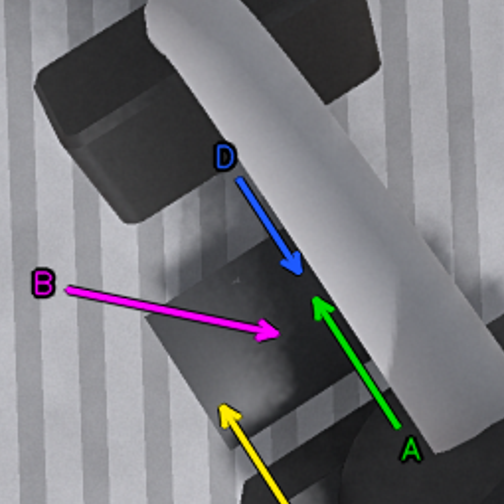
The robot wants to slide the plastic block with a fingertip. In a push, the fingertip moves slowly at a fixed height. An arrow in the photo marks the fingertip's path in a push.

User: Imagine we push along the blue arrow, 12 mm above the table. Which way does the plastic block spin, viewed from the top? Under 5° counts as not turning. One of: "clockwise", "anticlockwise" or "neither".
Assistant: clockwise
